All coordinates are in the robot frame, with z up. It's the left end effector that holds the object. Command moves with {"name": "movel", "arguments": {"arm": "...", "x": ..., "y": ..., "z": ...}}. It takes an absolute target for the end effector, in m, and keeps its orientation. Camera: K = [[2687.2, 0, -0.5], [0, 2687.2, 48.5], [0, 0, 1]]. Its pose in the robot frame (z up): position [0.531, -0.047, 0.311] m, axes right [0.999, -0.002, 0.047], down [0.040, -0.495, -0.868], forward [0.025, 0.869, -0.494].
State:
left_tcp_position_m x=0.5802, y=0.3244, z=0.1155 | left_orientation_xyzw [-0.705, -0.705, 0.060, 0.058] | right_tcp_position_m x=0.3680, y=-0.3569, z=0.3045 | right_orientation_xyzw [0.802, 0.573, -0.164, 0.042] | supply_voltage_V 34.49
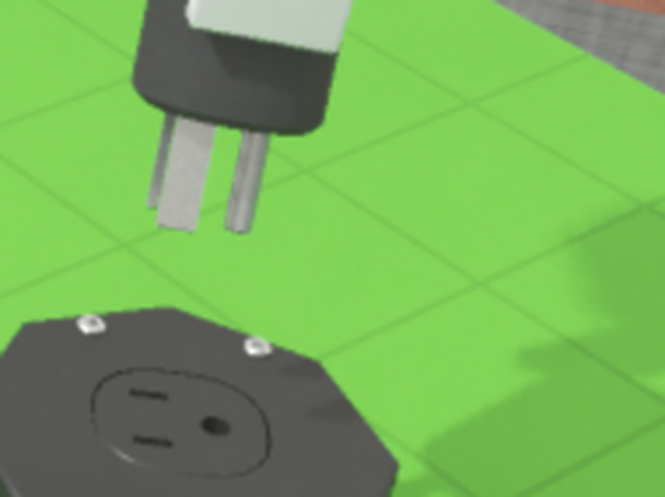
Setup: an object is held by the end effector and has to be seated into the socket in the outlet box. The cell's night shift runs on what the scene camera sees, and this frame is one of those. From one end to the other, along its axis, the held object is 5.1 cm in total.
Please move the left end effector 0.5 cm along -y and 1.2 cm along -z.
{"name": "movel", "arguments": {"arm": "left", "x": 0.5802, "y": 0.3194, "z": 0.1035}}

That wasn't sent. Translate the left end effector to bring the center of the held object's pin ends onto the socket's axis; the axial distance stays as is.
{"name": "movel", "arguments": {"arm": "left", "x": 0.5847, "y": 0.3245, "z": 0.1150}}
